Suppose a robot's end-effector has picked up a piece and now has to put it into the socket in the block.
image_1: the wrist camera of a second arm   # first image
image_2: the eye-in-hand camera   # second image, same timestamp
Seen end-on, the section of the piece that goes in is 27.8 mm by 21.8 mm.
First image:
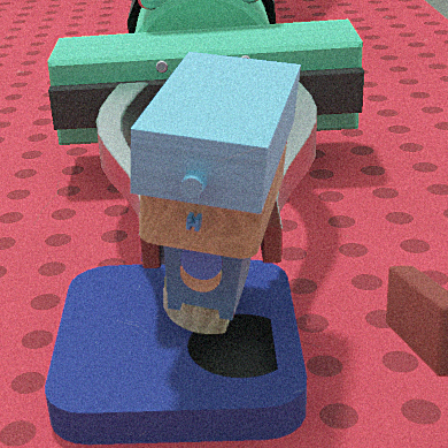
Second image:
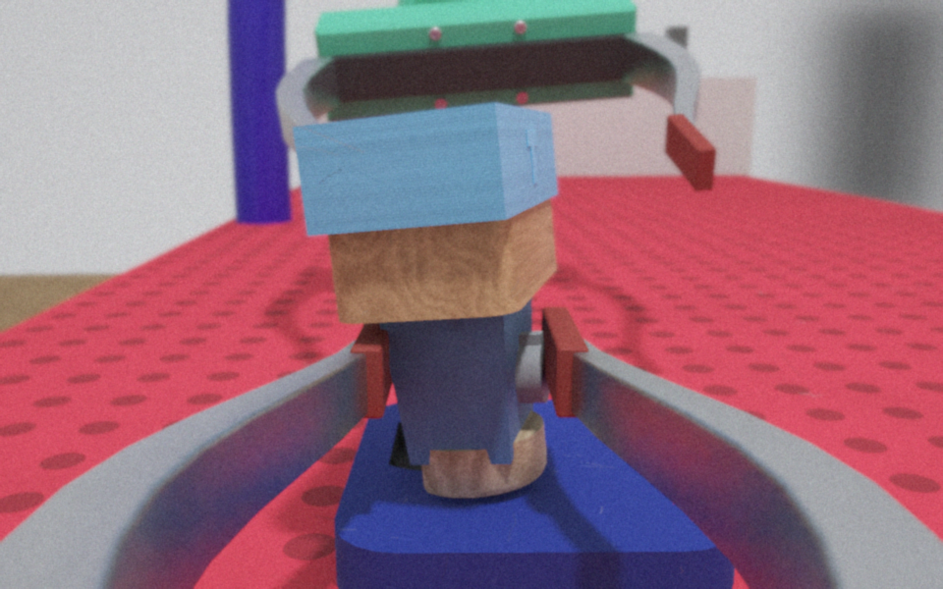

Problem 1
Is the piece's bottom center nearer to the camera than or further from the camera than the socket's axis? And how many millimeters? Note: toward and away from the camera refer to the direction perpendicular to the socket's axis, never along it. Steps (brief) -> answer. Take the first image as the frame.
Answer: The first image: bottom at (208, 307), socket at (240, 344)
The second image: bottom at (478, 470), socket at (436, 442)
Let g be the gap along the axis, d the offset away from the first image's camera, and s the offset to the right in the first image
s ≈ -9.4 mm
In the first image it looks 11.4 mm out along the axis: 0.81 g + 0.59 d + 0.01 s = 11.4
In the second image it looks -5.8 mm out along the axis: 0.93 g - 0.38 d + 0.02 s = -5.8
Solving: g = 1.2 mm, d = 17.8 mm
Answer: 17.8 mm further
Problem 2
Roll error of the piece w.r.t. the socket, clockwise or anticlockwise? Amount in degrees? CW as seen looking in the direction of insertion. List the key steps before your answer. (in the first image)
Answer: Across its bottom, its midline runs from (175, 301) to (240, 313)
Matched to the socket, that would run from (174, 306) to (241, 308)
So it's rolled about 14° clockwise
Answer: 14° clockwise
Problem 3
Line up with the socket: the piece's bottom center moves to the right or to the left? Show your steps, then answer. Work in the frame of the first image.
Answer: Bottom at (208, 307), socket at (240, 344)
Gap along the axis ≈ 1.2 mm
Pushed straight in, it lands at (208, 310)
Its miss has a component of 31.4 px to the left
Scale that way ≈ 3.34 px/mm
Offset = 31.4 / 3.34 = 9.4 mm
Answer: right
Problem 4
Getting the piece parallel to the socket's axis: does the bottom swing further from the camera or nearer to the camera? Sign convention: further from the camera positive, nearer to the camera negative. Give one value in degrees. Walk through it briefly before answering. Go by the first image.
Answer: If it were straight, the piece would be seen about 56° from end-on
It's seen about 54° from end-on
Its upper end leans 56 - 54 = 2° nearer to the camera, so its bottom points further from the camera
Answer: -2
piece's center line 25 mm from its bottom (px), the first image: (213, 238)
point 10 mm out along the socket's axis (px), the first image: (240, 315)
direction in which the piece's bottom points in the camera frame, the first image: [-0.02, 0.84, 0.54]
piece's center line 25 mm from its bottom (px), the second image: (465, 350)
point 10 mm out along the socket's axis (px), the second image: (436, 399)
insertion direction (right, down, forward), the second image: [0.00, 0.98, 0.21]
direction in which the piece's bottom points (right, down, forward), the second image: [0.10, 0.98, 0.16]
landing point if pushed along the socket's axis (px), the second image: (478, 476)
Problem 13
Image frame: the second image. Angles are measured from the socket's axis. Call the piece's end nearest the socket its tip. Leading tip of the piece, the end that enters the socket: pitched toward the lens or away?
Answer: Toward the lens
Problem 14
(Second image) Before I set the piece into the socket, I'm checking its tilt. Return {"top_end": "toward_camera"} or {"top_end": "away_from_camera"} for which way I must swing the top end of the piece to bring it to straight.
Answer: {"top_end": "toward_camera"}
